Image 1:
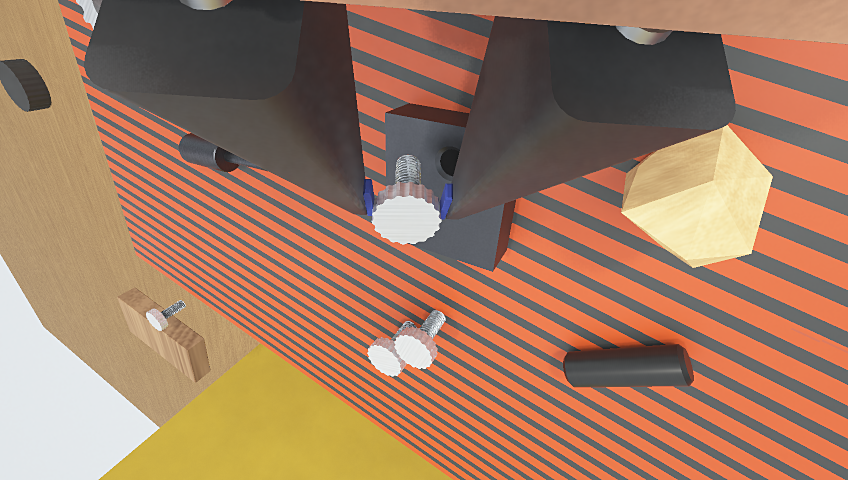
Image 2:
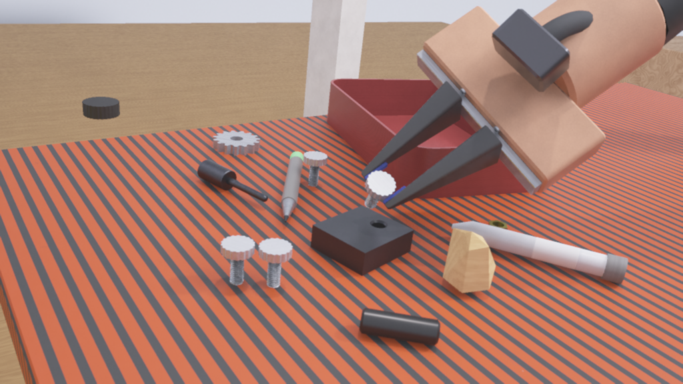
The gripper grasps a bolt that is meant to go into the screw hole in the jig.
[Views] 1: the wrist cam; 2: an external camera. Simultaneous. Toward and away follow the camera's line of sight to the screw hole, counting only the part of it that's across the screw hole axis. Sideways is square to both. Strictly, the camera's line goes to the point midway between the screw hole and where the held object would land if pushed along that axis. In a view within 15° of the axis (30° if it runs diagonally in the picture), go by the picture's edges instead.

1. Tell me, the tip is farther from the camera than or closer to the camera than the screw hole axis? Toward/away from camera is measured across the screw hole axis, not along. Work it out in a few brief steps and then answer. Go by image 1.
Image 1: tip at (408, 164), screw hole at (451, 164)
Image 2: tip at (370, 204), screw hole at (378, 224)
Let g be the gap along the axis, d the offset away from image 1's camera, and s the offset downward in image 1
s ≈ -7.9 mm
In image 1 it looks 10.9 mm out along the axis: 0.52 g + 0.86 d + 0.05 s = 10.9
In image 2 it looks 12.5 mm out along the axis: 0.89 g - 0.05 d - 0.45 s = 12.5
Solving: g = 10.4 mm, d = 6.8 mm
Answer: farther

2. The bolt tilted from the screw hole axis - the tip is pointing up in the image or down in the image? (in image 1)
up

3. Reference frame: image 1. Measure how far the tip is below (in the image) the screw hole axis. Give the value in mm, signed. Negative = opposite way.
-7.9

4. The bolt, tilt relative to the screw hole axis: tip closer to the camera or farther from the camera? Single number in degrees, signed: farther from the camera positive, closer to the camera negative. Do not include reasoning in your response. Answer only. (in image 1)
12
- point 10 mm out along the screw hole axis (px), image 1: (437, 174)
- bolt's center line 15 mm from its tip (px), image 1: (407, 195)
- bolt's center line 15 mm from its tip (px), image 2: (376, 192)
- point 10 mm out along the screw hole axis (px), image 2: (380, 210)
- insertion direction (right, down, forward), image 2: [-0.10, 0.91, 0.41]
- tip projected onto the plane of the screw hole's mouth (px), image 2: (368, 217)
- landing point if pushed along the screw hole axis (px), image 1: (423, 154)
